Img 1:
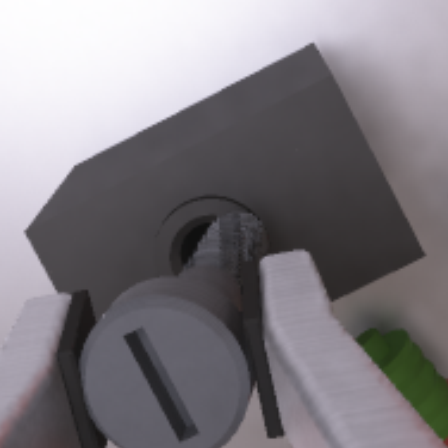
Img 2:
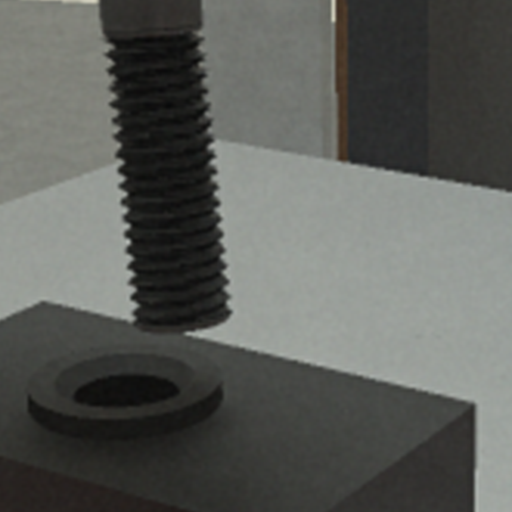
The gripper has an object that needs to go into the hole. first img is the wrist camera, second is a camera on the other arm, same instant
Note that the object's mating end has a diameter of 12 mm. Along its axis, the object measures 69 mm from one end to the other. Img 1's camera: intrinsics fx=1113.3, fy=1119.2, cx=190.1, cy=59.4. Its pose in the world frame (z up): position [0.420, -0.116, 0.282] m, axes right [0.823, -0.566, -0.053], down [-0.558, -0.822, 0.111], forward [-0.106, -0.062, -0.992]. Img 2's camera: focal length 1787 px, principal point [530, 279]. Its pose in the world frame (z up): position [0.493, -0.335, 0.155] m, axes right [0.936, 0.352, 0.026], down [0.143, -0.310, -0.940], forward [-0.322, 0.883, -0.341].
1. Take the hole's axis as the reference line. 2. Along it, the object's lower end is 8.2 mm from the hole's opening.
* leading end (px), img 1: [238, 240]
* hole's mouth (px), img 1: [212, 256]
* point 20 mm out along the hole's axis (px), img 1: [208, 288]
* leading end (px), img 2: [182, 321]
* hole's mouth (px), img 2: [125, 379]
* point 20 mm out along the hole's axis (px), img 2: [116, 223]
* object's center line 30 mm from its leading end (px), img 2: [157, 71]
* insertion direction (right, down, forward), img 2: [-0.03, 0.94, 0.34]
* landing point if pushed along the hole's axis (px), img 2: [185, 384]
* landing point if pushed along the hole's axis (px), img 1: [238, 229]

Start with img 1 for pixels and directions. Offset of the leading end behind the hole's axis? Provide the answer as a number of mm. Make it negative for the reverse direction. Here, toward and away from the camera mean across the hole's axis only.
-6

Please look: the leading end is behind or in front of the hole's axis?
in front

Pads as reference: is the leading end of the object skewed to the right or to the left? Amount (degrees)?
right, 7 degrees

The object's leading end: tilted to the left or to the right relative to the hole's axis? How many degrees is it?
right, 8 degrees

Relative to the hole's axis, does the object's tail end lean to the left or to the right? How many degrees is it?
left, 8 degrees

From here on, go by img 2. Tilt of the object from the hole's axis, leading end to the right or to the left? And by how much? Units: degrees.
right, 3 degrees

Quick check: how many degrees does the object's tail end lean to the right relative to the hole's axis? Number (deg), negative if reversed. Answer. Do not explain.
-3

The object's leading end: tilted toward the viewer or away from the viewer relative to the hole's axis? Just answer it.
toward

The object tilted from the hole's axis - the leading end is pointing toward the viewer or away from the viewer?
toward
